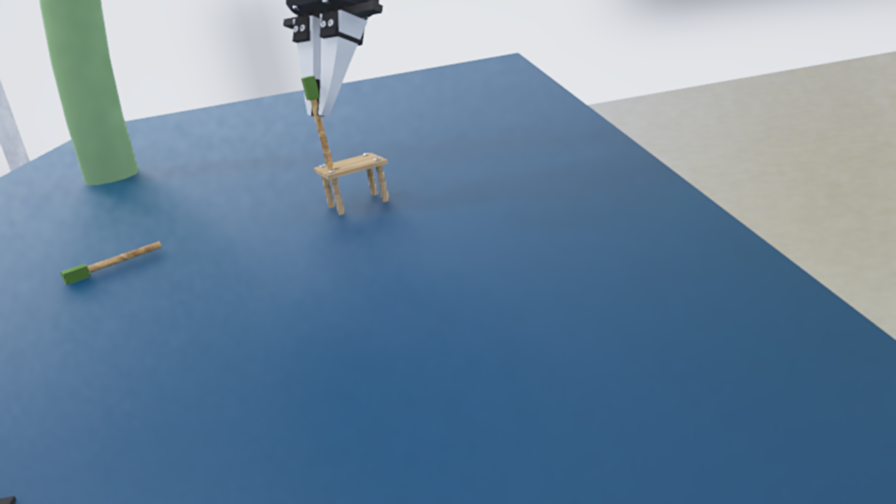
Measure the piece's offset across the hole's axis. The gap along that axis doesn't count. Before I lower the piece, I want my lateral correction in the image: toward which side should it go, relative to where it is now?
The right.
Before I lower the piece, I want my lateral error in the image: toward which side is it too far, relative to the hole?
The left.
